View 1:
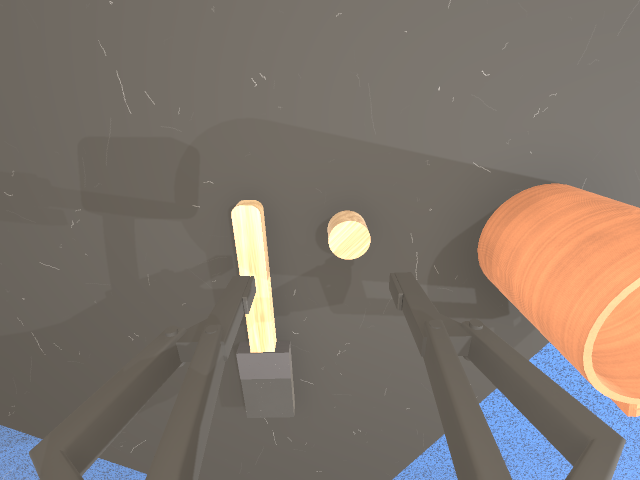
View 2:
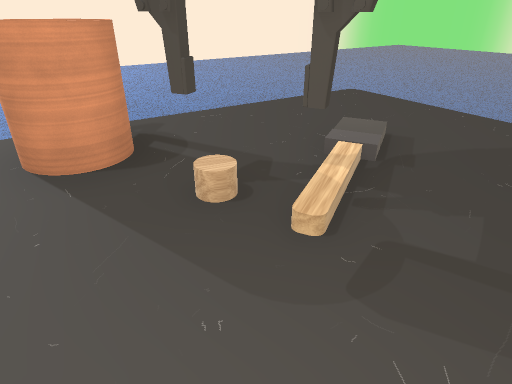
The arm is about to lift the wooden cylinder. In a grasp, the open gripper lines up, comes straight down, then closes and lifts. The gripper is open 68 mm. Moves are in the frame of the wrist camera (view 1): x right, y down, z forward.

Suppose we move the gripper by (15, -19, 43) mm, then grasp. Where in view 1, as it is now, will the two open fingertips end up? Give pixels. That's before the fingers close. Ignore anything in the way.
(292, 244) and (397, 242)

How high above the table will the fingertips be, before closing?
11 mm

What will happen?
It's held firmly, and lifts cleanly.

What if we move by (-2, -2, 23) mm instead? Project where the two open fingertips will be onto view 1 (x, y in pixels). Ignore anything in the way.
(259, 274) and (376, 271)

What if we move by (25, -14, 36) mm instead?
(307, 253) and (417, 251)

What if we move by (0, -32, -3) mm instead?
(254, 220) and (390, 217)

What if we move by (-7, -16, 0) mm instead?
(241, 251) and (375, 248)

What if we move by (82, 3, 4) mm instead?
(413, 288) and (544, 285)

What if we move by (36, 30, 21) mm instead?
(326, 330) and (444, 327)

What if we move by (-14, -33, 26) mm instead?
(240, 221) and (355, 218)

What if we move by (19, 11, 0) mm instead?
(292, 305) and (426, 302)
